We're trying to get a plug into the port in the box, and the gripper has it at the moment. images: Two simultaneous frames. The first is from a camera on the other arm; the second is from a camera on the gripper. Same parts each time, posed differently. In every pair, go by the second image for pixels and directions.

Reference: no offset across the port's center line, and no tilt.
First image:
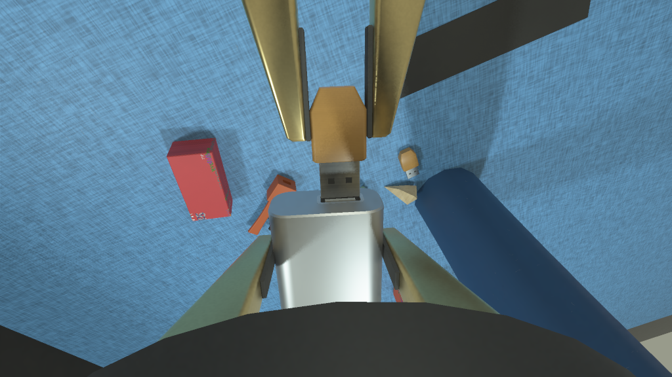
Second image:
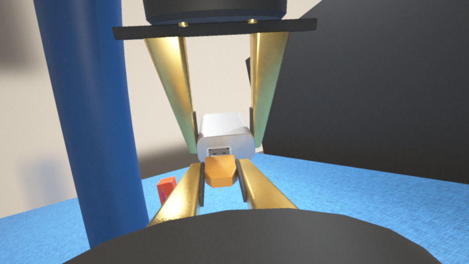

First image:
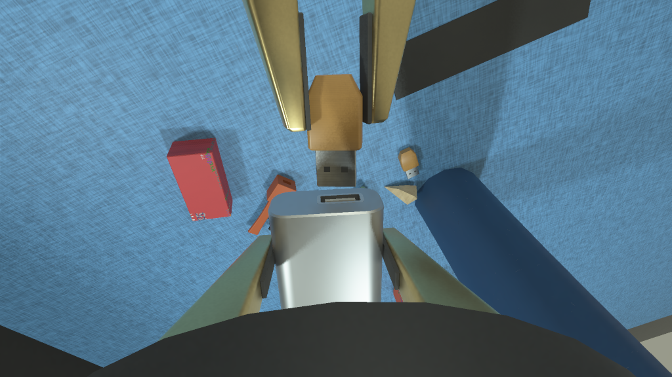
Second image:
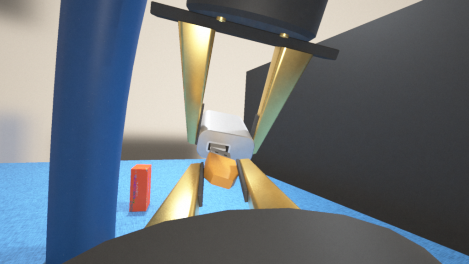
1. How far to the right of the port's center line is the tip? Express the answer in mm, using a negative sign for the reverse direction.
0.3
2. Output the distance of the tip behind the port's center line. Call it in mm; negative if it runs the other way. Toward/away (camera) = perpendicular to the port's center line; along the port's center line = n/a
1.6
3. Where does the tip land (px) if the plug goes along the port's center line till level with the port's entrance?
[219, 150]

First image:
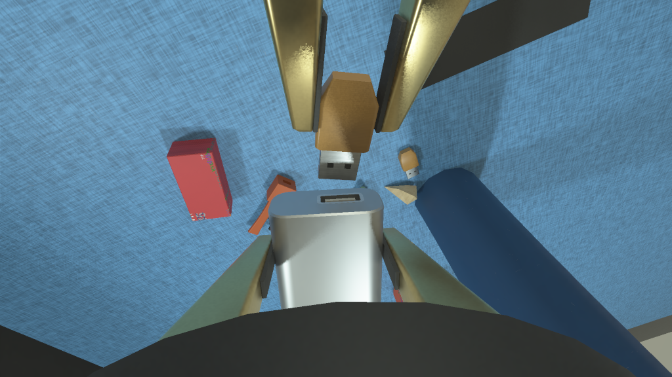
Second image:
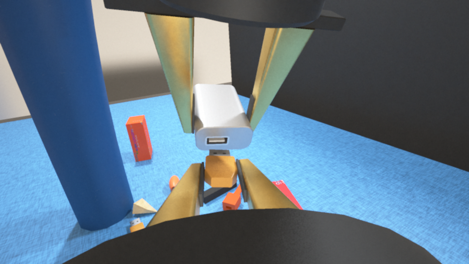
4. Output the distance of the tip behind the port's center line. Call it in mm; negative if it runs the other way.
4.3
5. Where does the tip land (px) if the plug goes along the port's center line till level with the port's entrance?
[217, 146]
